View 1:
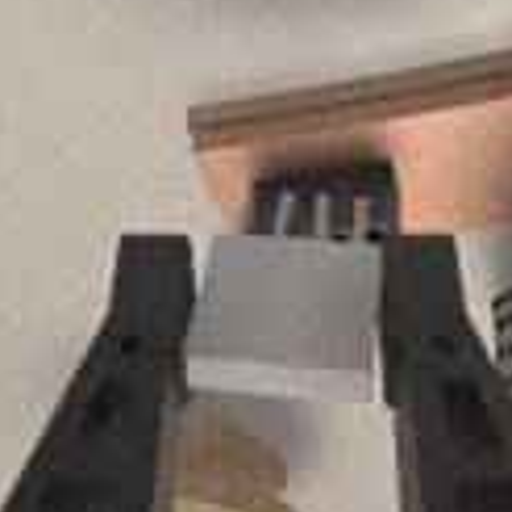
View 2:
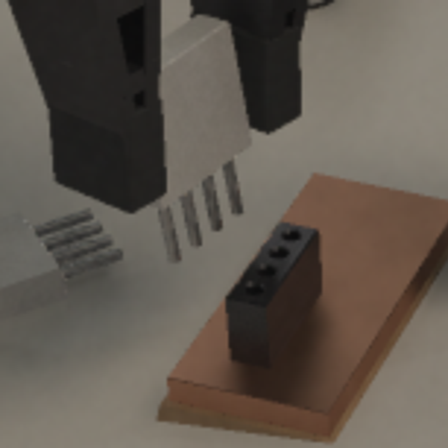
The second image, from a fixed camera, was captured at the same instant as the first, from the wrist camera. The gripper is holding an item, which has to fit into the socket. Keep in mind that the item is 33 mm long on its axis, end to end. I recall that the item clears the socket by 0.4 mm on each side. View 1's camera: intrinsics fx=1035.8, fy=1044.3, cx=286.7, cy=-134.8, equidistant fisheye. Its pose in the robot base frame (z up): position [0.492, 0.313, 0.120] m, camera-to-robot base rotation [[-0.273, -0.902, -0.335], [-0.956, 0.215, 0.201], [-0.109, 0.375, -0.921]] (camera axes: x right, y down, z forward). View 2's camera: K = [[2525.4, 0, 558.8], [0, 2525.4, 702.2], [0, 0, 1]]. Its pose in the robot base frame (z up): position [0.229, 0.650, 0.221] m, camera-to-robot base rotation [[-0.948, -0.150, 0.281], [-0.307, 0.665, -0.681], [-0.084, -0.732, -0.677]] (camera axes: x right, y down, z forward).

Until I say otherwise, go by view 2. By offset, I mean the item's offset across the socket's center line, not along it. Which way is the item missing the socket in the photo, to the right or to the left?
It's missing it to the left.
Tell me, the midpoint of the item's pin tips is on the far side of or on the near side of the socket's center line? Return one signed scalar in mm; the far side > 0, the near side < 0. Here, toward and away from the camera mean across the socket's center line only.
5.9
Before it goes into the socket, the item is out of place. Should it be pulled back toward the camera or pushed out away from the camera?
Pulled back
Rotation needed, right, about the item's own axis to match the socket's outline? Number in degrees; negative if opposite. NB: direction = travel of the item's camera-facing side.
16
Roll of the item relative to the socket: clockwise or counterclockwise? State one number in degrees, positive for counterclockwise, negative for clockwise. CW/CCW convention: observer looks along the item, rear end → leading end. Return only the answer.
-16
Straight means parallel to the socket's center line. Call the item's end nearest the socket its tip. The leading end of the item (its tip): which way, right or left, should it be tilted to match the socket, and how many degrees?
Left, 6°
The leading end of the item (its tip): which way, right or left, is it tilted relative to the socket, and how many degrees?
Right, 6°
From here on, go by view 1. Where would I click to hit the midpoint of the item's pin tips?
(306, 198)
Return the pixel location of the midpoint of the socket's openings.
(321, 244)
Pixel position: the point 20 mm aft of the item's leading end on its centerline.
(290, 303)
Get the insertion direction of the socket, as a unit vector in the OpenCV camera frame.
[0.08, -0.47, 0.88]
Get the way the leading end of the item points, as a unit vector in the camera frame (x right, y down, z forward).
[0.11, -0.38, 0.92]
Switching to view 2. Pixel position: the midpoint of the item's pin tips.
(206, 235)
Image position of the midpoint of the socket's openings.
(272, 261)
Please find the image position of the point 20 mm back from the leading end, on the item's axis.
(183, 123)
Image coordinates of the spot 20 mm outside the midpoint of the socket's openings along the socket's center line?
(265, 151)
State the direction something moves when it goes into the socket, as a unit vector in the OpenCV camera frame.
[-0.02, 0.71, 0.70]
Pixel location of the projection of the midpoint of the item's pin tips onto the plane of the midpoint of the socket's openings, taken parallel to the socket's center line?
(207, 243)
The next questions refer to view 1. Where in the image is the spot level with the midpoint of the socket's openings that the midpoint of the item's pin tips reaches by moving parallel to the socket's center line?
(306, 190)
